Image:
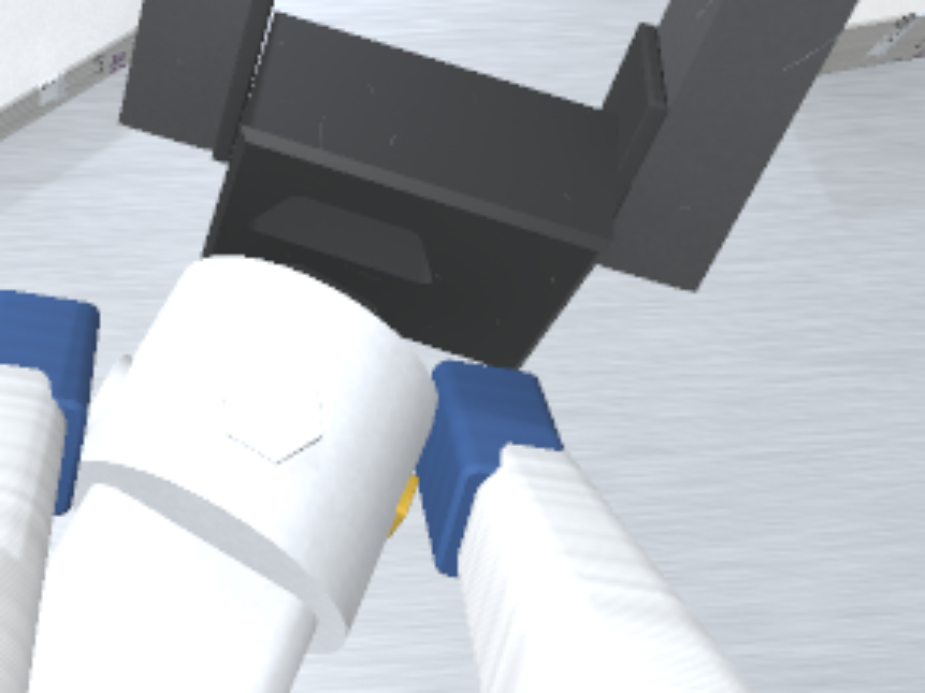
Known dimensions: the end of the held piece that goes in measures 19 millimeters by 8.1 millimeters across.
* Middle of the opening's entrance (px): (346, 235)
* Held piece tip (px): (330, 296)
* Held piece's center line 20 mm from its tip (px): (244, 468)
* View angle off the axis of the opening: 57°
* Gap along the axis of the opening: 0.32 cm
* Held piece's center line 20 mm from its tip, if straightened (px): (289, 487)
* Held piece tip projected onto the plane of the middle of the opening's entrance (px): (336, 268)

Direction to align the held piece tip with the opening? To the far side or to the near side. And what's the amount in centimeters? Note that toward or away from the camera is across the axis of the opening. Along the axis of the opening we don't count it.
0.64 cm to the near side

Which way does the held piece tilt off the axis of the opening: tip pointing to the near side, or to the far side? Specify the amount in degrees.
1° to the far side

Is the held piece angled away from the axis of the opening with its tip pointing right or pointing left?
Right

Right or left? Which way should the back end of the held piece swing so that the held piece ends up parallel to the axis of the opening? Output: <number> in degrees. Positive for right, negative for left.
12
